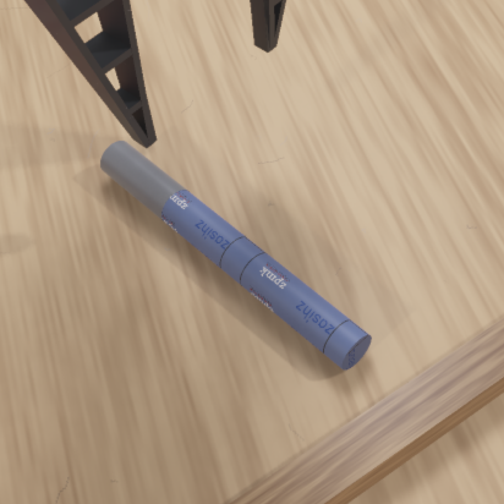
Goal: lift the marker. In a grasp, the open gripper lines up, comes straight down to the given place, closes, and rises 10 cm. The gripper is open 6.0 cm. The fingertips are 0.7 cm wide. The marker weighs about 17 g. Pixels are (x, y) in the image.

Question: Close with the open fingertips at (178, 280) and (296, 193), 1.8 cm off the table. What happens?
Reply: The fingers miss it, and close on air.
